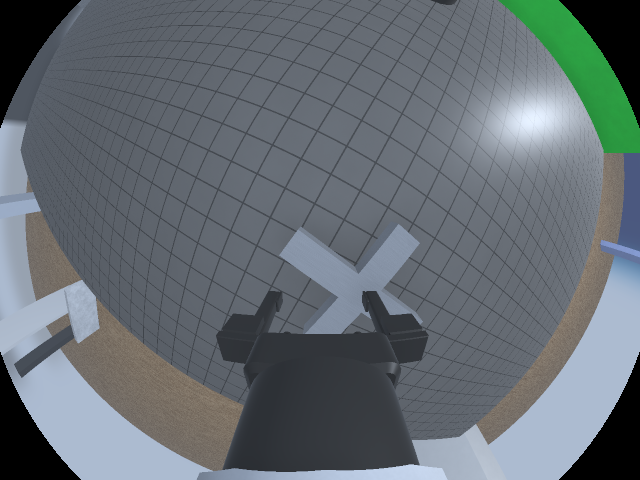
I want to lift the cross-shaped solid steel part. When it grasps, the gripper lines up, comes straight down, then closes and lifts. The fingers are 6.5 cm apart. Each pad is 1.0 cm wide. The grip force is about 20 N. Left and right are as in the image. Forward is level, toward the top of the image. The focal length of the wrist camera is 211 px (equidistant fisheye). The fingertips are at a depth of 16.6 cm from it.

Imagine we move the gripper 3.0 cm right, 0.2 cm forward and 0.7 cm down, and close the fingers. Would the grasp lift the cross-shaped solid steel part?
Yes.
